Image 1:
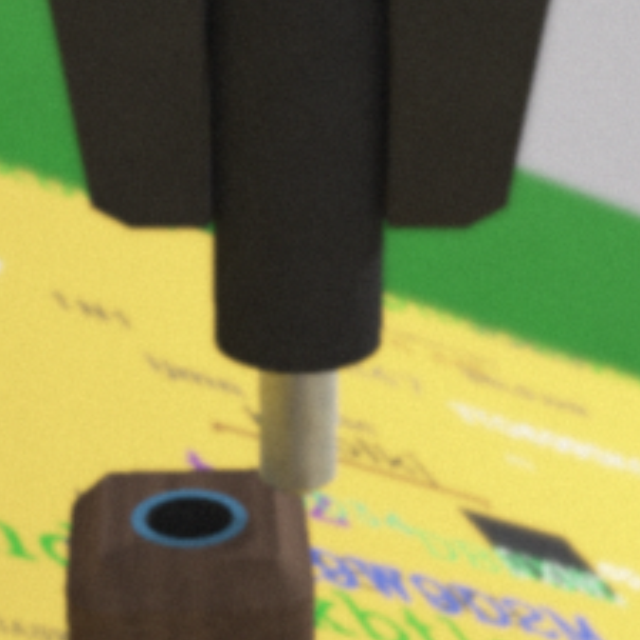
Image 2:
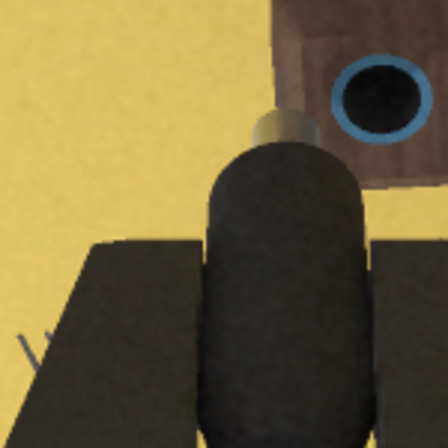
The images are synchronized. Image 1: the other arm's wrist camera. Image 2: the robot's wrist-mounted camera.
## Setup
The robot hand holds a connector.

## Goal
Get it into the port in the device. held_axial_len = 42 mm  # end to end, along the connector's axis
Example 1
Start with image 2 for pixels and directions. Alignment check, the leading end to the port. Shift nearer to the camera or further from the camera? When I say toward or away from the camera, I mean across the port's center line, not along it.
Nearer
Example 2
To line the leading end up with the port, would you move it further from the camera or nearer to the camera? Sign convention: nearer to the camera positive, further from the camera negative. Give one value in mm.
1.7
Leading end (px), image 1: [298, 482]
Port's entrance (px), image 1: [189, 518]
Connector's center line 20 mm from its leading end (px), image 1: [298, 213]
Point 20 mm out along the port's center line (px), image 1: [182, 250]
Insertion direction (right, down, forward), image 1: [0.02, 0.91, 0.41]
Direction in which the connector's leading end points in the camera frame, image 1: [0.02, 0.91, 0.41]
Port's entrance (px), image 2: [381, 99]
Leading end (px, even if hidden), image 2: [285, 133]
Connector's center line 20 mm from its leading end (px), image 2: [286, 278]
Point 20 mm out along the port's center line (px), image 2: [393, 239]
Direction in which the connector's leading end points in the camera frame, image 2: [0.00, -0.34, 0.94]
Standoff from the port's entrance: 1.8 mm
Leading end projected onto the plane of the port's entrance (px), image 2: [285, 122]
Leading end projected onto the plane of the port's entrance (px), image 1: [298, 504]
